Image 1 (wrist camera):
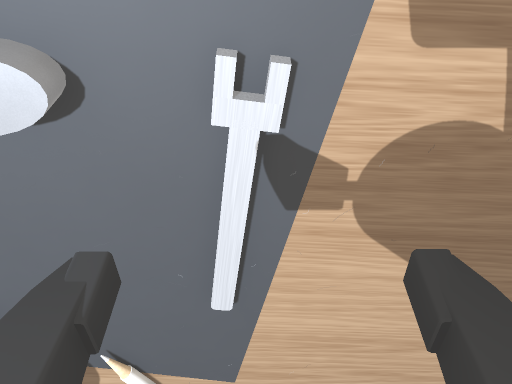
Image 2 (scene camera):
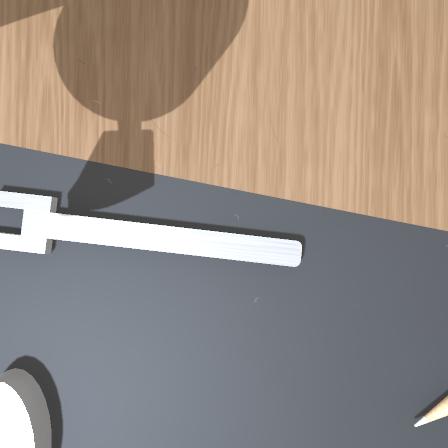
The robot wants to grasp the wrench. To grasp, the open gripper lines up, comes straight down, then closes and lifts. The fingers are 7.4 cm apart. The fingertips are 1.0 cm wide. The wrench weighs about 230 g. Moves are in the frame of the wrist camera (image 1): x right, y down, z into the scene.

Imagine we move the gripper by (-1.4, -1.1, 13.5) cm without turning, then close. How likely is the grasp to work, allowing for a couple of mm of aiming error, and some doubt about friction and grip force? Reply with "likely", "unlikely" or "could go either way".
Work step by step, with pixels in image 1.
Open fingertips: (169, 206) and (297, 205)
Their height above the table: 0.6 cm
Way in: clear.
The fingers overlap it by 0.3 cm from their tips.
Width at the pads: 1.6 cm
Once gripped, the pads press on it about 5° from head-on.
Weight: about 230 g
Center of mass: (235, 198), 0.5 cm horizontally from the middle of where it's gripped
The pads can hold that.
Answer: likely

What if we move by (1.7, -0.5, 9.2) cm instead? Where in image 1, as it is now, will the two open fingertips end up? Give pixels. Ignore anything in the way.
(217, 221) and (373, 220)

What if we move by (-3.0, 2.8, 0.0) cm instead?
(1, 376) and (289, 374)
